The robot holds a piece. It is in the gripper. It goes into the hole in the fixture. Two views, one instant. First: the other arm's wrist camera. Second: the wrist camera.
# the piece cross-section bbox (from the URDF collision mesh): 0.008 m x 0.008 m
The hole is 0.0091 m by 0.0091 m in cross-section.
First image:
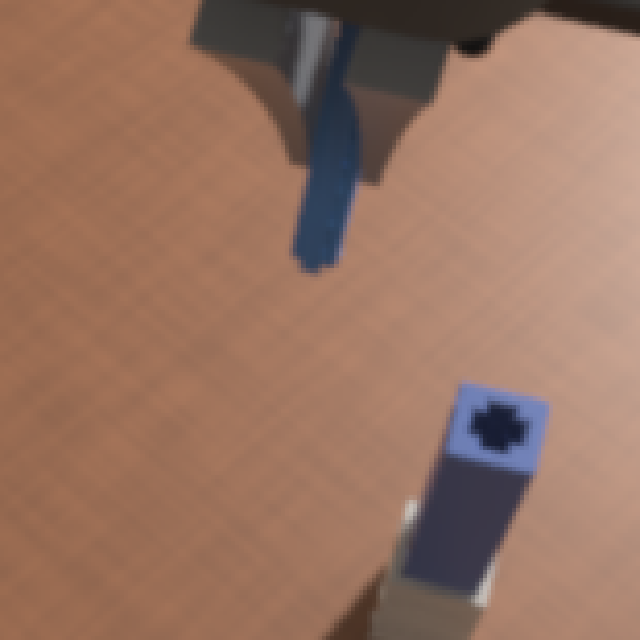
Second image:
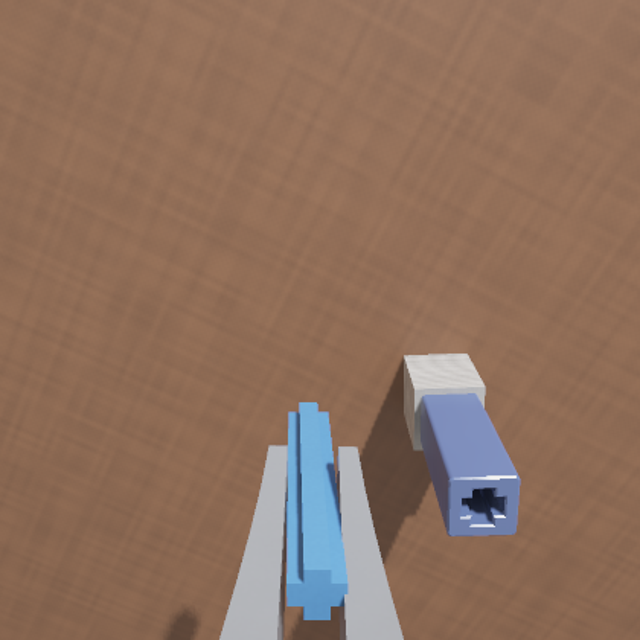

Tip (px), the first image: (314, 255)
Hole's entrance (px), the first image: (498, 427)
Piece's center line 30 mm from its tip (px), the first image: (345, 121)
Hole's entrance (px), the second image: (483, 507)
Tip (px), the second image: (308, 420)
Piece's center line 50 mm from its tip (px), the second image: (316, 576)
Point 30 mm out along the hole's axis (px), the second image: (521, 604)
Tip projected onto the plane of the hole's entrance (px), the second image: (308, 414)
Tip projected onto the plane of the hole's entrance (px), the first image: (313, 265)
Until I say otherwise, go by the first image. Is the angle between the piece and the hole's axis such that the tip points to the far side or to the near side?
Near side
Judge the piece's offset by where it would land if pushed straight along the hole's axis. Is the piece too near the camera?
No
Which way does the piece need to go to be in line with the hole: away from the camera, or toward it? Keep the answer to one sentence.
It needs to go toward the camera.
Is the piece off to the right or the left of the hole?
It's off to the left.
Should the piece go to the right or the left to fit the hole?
It should go to the right.
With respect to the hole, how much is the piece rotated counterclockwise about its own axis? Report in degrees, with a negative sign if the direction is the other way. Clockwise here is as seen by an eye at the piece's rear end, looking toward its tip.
-3
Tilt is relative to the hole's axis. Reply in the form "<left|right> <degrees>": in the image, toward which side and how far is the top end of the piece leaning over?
right 2
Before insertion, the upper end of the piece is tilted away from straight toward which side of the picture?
Right
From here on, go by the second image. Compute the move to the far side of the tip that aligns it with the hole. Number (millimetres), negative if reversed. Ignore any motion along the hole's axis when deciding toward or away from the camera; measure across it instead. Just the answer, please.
+30.0
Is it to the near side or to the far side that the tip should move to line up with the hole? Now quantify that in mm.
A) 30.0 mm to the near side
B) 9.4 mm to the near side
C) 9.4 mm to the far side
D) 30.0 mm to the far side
D
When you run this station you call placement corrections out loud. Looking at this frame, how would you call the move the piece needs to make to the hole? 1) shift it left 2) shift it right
2
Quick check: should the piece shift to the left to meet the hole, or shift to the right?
It should shift to the right.
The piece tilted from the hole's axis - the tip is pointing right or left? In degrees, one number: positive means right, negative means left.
-2
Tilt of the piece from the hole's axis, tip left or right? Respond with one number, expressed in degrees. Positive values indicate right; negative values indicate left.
-2
